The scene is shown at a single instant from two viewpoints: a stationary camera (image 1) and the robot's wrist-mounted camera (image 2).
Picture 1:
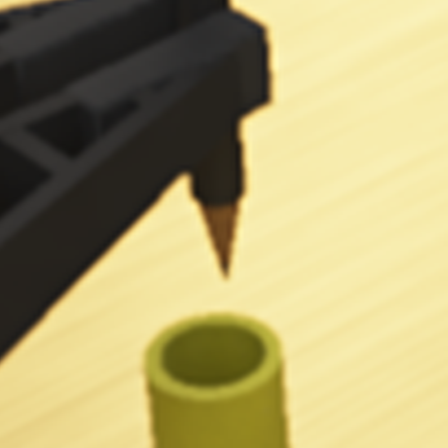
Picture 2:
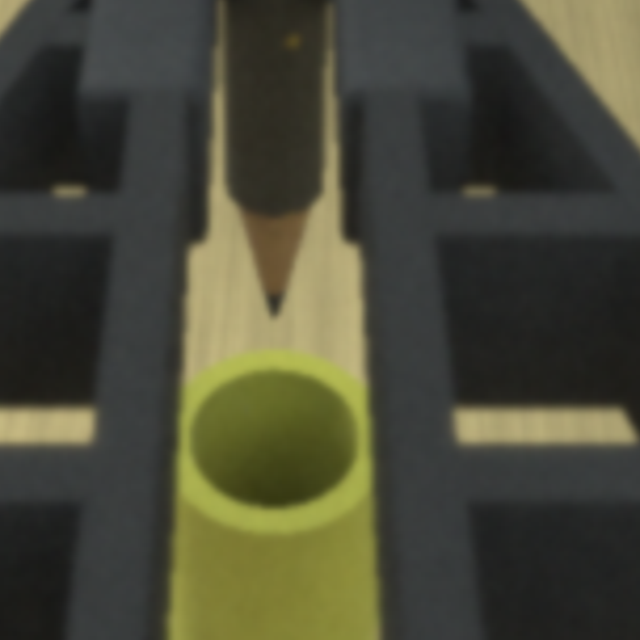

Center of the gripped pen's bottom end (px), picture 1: (226, 279)
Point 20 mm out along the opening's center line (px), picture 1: (203, 244)
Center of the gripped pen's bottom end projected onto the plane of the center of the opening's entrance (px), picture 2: (274, 405)
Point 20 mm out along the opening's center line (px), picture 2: (274, 277)
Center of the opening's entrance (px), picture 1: (213, 354)
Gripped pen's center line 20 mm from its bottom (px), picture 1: (216, 166)

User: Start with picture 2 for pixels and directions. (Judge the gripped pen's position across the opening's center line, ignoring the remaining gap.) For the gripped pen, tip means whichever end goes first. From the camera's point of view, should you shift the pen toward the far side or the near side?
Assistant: The near side

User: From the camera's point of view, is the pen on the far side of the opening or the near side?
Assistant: The far side
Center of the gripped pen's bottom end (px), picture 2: (274, 315)
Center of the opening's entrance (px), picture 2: (274, 436)
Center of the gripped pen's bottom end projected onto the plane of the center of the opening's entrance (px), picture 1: (232, 344)
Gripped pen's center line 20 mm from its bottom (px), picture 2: (274, 144)
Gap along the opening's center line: 11.8 mm

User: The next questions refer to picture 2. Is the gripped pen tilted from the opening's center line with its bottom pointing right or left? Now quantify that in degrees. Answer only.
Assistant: 0.1° left
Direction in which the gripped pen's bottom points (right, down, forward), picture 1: [-0.02, 0.83, 0.55]
